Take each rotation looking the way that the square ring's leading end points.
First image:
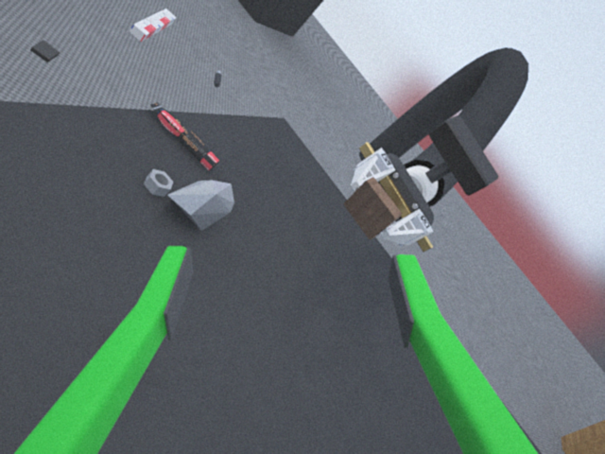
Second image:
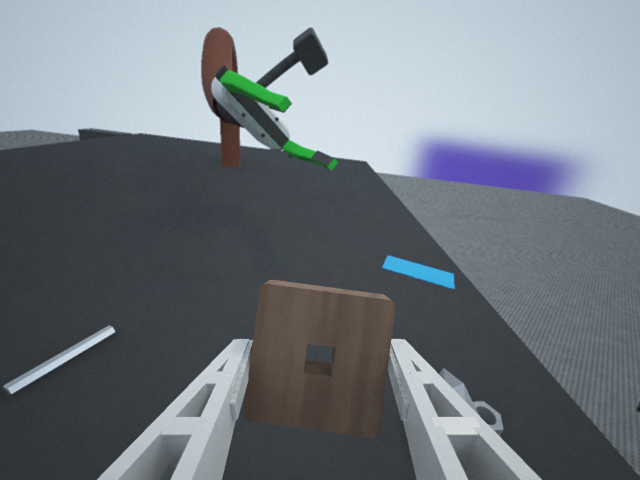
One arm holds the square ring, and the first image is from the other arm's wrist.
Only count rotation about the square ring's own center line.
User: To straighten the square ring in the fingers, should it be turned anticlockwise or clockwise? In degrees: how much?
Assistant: anticlockwise, 8°
